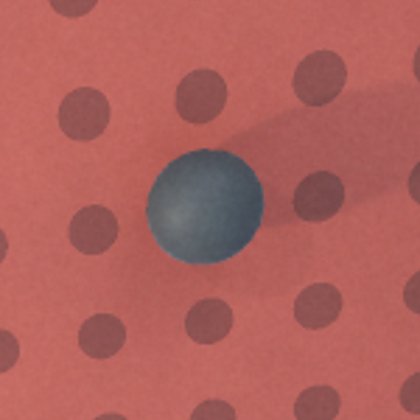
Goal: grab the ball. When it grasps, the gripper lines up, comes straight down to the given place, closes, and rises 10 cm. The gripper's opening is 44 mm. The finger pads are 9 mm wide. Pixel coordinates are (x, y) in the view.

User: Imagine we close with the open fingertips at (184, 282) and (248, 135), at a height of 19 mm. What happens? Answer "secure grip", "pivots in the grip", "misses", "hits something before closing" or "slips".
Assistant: secure grip
